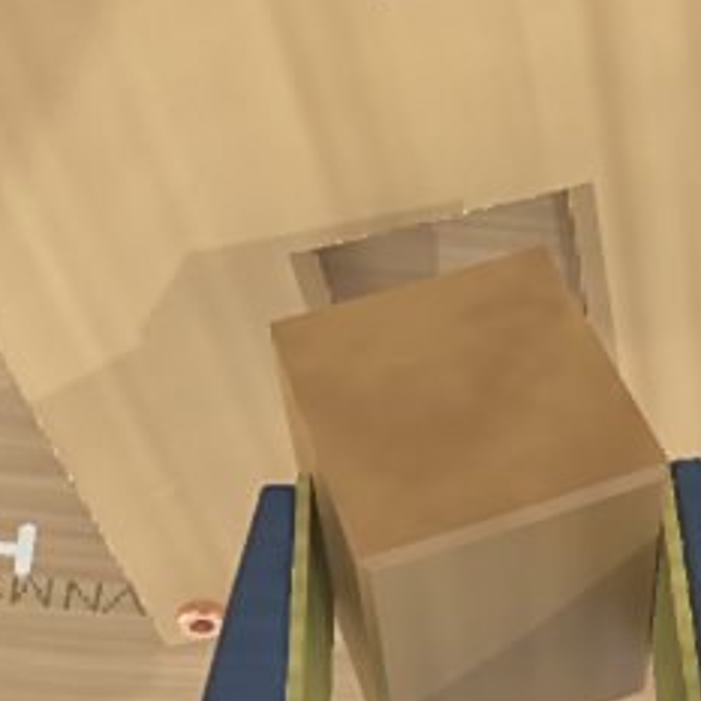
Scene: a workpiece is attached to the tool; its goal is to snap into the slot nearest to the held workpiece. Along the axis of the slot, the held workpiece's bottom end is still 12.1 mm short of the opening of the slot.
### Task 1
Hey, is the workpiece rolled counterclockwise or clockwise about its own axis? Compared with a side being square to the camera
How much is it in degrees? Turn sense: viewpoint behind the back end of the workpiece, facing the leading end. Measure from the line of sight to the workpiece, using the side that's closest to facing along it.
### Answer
clockwise, 12°
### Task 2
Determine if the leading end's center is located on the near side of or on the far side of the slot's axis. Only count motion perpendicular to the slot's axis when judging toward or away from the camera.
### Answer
near side
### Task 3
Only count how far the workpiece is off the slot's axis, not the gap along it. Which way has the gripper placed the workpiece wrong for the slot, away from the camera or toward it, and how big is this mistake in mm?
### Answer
Toward the camera, 8.4 mm.
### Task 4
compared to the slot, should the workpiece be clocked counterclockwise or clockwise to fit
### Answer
counterclockwise
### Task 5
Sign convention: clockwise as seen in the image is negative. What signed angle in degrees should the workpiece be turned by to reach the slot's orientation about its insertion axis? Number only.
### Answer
7
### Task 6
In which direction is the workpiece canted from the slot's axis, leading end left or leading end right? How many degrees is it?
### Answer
left, 10°
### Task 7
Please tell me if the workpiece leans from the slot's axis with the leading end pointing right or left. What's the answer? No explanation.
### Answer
left
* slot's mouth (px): x=472, y=351
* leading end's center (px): x=418, y=406
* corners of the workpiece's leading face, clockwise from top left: x=277, y=320, x=531, y=248, x=536, y=476, x=319, y=541
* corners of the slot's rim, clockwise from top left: x=314, y=264, x=573, y=202, x=607, y=424, x=384, y=476
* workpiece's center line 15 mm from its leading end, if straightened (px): x=446, y=560
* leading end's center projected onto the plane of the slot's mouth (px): x=399, y=299
